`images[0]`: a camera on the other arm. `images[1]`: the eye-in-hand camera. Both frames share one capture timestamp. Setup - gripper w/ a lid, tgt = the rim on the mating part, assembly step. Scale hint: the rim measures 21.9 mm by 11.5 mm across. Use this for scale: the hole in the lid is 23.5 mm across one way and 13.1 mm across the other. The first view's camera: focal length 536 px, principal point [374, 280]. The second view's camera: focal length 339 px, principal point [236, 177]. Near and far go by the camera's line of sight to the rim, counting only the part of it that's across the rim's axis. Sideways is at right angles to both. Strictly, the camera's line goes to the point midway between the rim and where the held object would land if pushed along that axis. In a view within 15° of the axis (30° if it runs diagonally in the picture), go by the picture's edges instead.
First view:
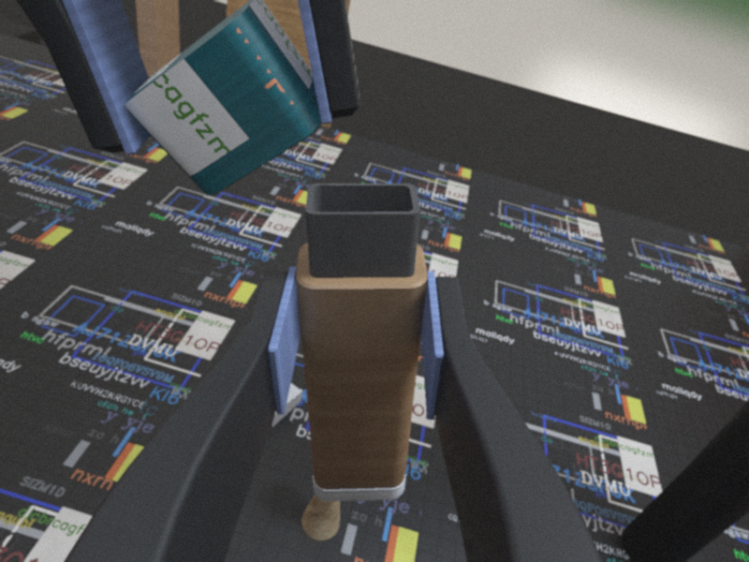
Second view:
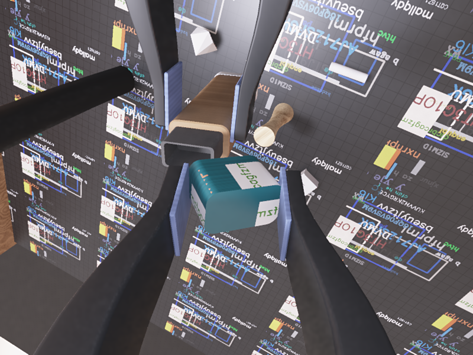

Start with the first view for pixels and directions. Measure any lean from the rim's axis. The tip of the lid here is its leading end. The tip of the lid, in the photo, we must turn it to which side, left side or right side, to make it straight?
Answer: left

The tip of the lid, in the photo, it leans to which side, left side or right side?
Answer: right

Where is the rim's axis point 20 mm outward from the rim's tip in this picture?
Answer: [364, 97]

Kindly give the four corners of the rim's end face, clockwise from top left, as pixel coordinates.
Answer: [308, 183], [415, 183], [421, 213], [304, 213]

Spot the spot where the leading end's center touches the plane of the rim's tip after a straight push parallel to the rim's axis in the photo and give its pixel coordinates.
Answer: [273, 198]

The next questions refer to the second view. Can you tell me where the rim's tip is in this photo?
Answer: [187, 157]

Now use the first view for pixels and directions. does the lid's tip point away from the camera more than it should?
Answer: no

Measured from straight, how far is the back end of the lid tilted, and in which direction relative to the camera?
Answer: 5°, away from the camera

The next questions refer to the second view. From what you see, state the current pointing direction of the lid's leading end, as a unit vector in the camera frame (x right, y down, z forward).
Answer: [-0.38, -0.53, 0.76]

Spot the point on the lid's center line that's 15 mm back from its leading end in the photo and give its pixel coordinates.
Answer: [238, 200]

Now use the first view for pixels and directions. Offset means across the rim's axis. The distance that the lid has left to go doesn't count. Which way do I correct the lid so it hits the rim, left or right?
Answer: right

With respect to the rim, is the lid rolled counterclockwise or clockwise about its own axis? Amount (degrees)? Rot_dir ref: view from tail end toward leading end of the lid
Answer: clockwise, 5°

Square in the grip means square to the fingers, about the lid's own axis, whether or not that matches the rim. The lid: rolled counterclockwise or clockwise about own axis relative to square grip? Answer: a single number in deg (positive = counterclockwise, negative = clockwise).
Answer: -6

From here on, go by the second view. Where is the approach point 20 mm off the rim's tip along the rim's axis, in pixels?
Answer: [169, 183]

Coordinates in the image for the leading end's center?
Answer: [223, 176]

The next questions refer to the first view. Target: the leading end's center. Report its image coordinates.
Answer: [268, 147]

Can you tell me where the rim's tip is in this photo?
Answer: [362, 198]

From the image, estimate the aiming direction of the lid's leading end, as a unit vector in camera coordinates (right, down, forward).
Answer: [0.54, 0.66, 0.52]

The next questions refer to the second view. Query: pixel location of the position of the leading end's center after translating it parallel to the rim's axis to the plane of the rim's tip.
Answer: [229, 162]

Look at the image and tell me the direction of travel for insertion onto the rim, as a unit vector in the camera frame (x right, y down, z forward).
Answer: [0.20, -0.51, 0.84]

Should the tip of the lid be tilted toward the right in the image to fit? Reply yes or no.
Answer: yes

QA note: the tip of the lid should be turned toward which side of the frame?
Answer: Right
